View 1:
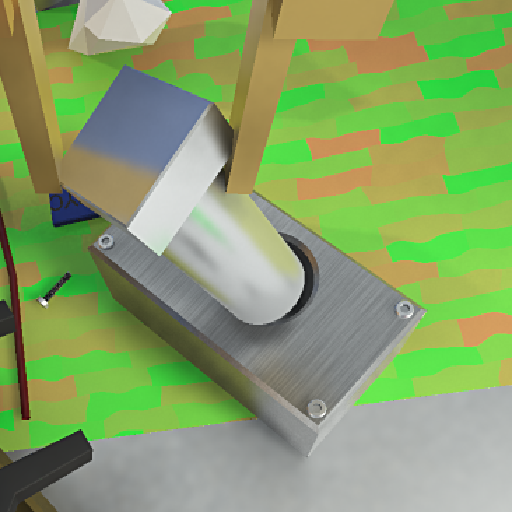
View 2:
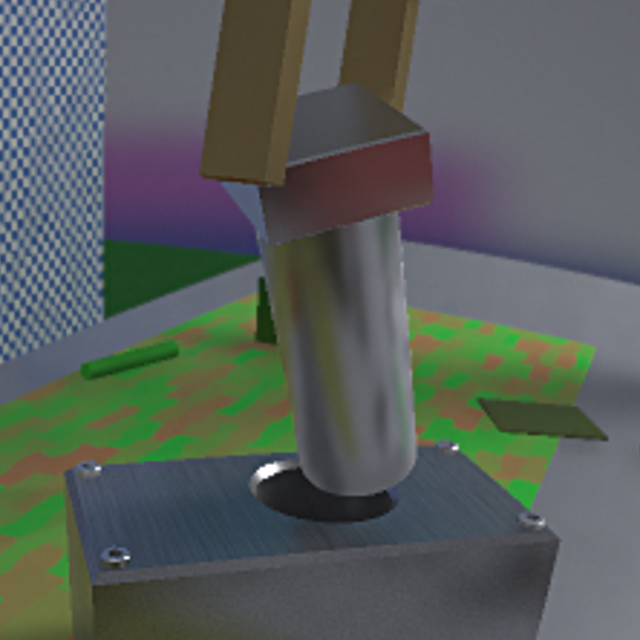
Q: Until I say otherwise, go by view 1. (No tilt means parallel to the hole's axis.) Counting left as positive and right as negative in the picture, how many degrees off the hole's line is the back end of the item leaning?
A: 23°
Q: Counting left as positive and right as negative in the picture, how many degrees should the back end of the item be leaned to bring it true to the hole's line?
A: -23°
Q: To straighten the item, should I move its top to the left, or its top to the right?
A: Top to the right
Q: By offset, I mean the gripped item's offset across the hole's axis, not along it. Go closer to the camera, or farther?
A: Farther.
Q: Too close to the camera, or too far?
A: Too close.
